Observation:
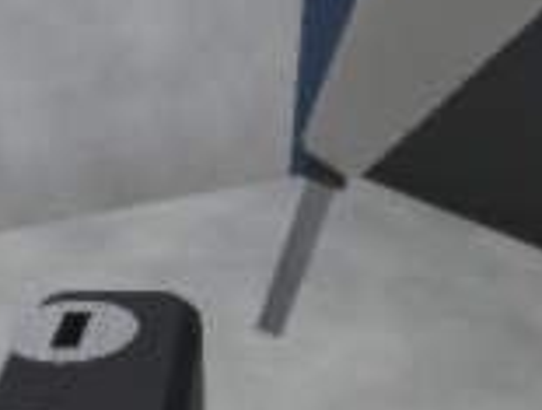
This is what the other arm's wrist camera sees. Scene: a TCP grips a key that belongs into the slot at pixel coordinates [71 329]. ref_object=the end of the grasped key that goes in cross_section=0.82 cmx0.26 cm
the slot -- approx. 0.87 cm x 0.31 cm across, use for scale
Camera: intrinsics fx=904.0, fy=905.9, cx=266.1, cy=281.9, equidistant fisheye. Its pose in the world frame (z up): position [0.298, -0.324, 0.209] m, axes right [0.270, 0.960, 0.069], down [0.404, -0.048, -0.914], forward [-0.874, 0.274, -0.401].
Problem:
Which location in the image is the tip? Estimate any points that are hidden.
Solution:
(268, 330)
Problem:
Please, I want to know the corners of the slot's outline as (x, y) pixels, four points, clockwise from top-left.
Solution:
(65, 311), (92, 311), (78, 349), (48, 349)
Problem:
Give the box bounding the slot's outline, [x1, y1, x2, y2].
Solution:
[48, 311, 92, 349]
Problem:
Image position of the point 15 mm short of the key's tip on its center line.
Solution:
(311, 210)
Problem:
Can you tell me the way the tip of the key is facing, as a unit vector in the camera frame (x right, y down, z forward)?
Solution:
[-0.26, 0.77, 0.58]
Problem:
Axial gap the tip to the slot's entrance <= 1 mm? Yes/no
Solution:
yes
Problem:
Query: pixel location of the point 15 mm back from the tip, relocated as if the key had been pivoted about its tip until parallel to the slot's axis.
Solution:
(268, 189)
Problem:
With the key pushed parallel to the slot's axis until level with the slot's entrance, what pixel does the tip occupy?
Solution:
(268, 337)
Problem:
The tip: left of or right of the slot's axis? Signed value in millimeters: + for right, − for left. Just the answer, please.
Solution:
20.5
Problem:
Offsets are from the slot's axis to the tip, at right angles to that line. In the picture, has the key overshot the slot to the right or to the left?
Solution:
It has overshot to the right.
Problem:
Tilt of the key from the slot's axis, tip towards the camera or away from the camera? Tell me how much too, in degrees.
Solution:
away, 14.9°
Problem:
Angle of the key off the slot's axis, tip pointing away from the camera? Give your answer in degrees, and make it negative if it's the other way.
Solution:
14.9
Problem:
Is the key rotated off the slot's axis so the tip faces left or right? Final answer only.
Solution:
left
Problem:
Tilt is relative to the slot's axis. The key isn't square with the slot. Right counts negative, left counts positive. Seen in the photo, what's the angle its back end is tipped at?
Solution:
-13.6°
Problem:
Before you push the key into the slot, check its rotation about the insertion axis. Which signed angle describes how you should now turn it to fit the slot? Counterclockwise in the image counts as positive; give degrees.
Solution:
+10.2°
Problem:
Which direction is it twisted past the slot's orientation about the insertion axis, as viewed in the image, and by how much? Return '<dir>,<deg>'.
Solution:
clockwise,10.2
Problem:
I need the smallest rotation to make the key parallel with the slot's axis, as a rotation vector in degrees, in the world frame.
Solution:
[11, -16, -1]
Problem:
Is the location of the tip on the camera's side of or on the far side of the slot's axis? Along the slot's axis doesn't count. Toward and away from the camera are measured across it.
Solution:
camera's side
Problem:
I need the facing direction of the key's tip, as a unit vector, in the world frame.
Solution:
[-0.27, -0.13, -0.95]
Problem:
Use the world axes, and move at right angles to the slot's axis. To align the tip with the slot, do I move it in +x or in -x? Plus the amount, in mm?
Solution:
-x, 7.0 mm
